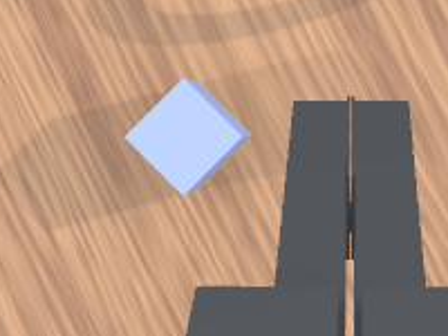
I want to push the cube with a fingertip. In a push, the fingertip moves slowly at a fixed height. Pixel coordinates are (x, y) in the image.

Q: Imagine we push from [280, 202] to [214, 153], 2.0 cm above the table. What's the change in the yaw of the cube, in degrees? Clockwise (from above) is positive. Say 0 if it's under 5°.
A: 0

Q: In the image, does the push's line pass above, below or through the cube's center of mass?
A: Through it

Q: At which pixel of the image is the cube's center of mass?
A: [191, 136]

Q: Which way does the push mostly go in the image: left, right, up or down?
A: left
